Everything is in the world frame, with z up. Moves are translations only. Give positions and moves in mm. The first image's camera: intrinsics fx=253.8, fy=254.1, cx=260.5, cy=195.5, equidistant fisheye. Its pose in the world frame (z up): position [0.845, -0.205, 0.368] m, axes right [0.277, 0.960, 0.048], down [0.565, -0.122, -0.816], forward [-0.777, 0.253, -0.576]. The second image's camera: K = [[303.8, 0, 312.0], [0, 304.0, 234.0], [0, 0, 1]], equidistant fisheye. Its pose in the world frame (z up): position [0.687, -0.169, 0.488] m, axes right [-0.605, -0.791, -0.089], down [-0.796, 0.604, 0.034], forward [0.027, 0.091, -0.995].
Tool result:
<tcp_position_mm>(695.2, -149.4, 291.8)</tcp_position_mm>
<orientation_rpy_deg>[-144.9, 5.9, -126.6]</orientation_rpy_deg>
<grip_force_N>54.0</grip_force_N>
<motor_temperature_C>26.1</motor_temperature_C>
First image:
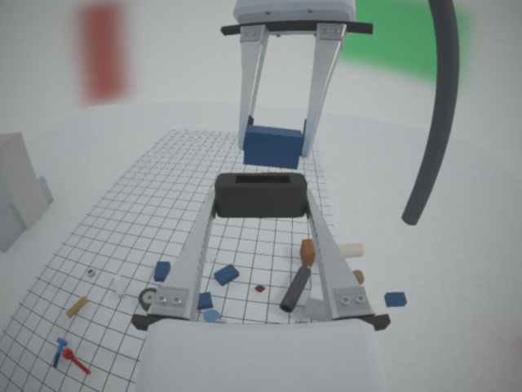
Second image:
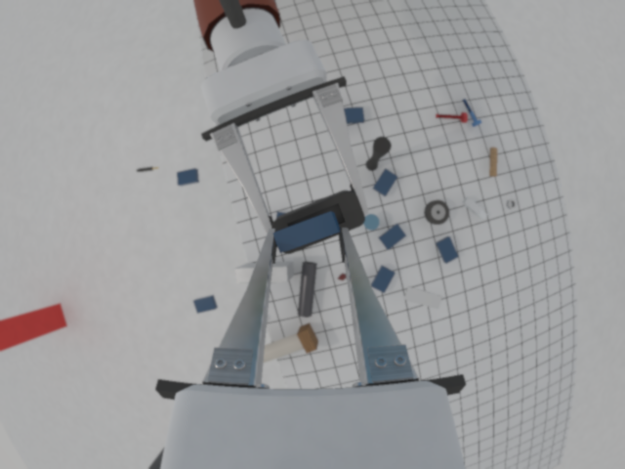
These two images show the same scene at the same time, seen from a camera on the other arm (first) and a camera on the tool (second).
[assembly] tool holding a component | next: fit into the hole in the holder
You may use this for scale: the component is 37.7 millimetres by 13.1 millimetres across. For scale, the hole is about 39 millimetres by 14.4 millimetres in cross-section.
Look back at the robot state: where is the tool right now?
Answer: (695.2, -149.4, 291.8)
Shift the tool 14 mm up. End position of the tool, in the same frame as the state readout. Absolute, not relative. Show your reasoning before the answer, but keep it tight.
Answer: Now at (695.2, -149.4, 291.8)
Move by (0.0, 0.0, 14.0)
x: 695.2 + 0.0 = 695.2
y: -149.4 + 0.0 = -149.4
z: 291.8 + 14.0 = 305.8
=> (695.2, -149.4, 305.8)
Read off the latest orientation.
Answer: [-144.9, 5.9, -126.6]
